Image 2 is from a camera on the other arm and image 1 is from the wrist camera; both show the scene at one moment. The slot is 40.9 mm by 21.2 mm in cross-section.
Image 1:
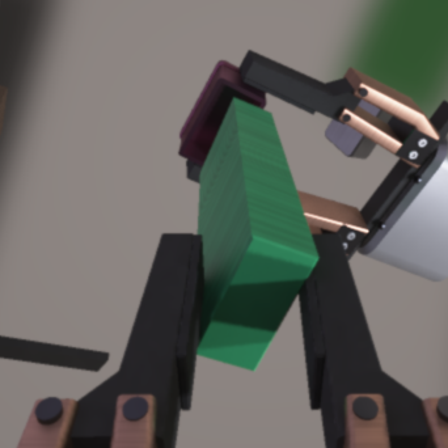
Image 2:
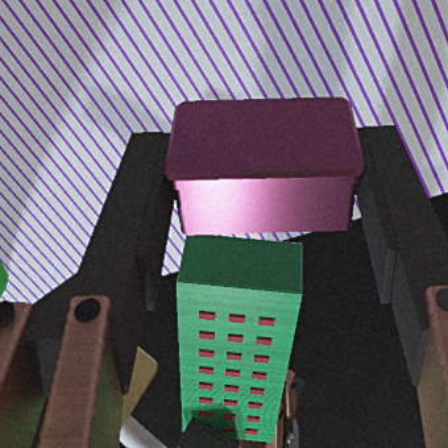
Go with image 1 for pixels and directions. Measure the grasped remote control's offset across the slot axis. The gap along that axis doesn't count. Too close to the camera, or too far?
Too close.
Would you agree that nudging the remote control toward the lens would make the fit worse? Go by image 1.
Yes
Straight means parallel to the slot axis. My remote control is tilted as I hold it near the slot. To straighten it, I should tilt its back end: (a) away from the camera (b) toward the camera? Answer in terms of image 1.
a
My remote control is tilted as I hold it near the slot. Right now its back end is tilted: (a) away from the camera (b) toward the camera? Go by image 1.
b
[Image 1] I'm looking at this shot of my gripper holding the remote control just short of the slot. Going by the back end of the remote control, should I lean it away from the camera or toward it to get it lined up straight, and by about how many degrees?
Away from the camera, 4°
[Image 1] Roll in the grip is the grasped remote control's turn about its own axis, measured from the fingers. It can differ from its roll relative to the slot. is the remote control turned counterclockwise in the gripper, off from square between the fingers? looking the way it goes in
no
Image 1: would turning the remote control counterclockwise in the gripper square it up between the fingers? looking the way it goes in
yes
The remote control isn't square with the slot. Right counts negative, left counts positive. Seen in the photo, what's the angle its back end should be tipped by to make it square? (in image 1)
3°
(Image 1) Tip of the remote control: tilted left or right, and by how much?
Left by 3°
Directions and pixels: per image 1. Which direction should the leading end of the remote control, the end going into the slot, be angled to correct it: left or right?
right
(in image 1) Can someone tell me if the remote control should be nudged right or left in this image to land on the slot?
It should be nudged left.
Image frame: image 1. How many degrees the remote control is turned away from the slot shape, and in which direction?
5° counterclockwise
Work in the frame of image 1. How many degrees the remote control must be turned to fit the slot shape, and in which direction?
5° clockwise
